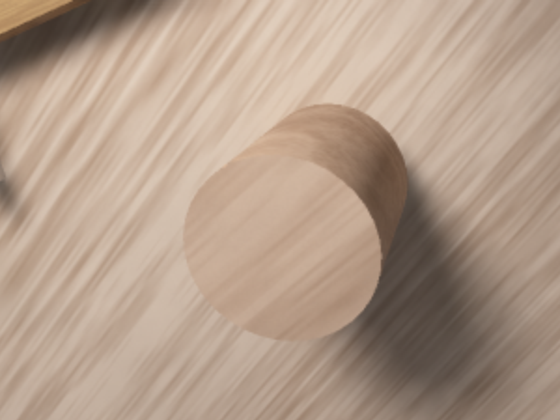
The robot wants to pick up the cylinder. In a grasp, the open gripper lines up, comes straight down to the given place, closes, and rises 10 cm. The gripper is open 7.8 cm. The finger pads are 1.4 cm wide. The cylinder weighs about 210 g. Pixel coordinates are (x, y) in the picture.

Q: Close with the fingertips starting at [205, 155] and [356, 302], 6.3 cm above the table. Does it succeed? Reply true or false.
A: true
